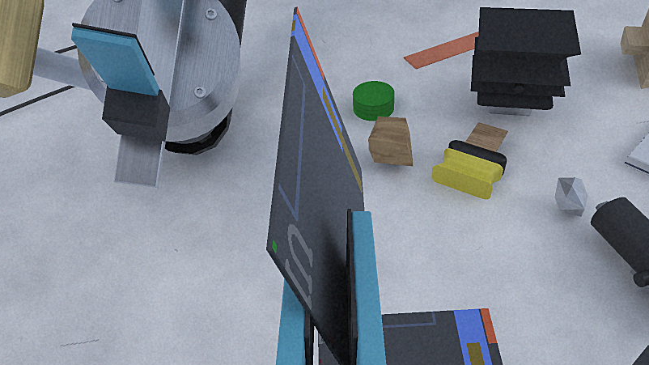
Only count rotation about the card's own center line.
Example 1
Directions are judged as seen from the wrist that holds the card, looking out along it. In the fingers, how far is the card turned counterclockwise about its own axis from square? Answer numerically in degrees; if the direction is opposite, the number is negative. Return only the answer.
+19.7
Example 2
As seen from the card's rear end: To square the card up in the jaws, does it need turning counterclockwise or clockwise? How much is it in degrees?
19.7° clockwise
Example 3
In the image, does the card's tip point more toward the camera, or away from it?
Away
